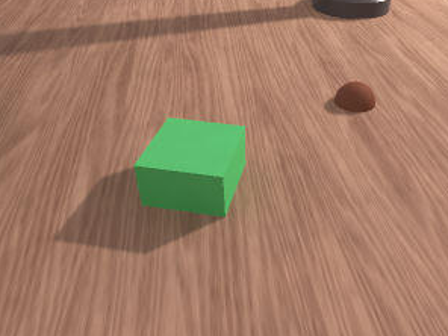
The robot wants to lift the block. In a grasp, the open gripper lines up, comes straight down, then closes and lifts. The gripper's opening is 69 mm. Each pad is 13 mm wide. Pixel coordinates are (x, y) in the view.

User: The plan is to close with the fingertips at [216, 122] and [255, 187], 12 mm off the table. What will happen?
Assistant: It slips out as the fingers close.
